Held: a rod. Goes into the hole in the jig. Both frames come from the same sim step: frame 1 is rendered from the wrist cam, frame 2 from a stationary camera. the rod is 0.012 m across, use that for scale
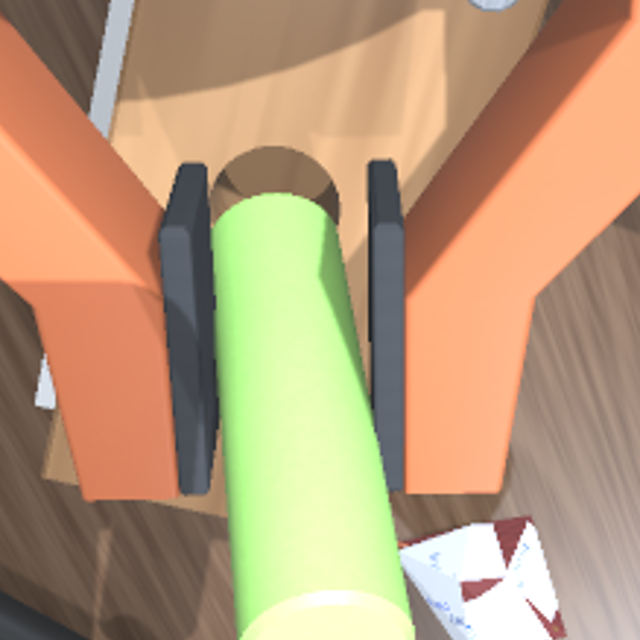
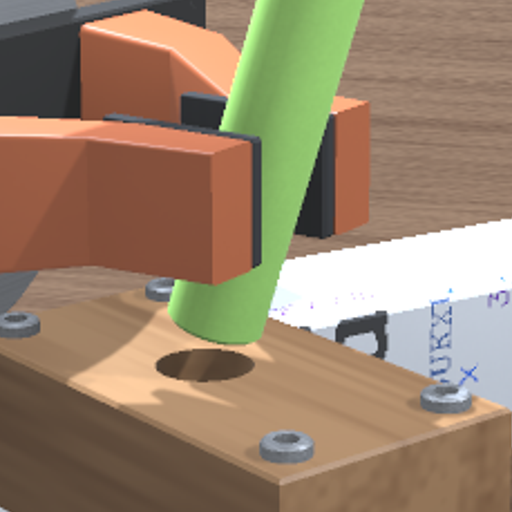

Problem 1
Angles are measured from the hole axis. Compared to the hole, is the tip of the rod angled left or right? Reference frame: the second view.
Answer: Left.
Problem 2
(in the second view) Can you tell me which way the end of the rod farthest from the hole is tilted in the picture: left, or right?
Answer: Right
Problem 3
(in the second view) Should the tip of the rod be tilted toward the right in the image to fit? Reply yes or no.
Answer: yes
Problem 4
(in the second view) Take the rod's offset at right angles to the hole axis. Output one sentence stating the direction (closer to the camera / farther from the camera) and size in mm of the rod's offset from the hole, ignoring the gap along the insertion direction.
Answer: The rod is 1 mm closer to the camera.
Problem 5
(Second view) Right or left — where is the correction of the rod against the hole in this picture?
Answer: Left
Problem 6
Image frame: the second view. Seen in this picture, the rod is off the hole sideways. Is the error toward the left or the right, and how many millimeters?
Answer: Toward the right, 1 mm
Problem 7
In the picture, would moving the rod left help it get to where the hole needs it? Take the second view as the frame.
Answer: Yes
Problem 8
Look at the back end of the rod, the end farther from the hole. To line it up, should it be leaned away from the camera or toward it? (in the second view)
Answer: Away
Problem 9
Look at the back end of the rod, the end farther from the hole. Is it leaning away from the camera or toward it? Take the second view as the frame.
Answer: Toward it
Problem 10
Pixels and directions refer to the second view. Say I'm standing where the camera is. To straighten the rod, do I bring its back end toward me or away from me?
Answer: Away
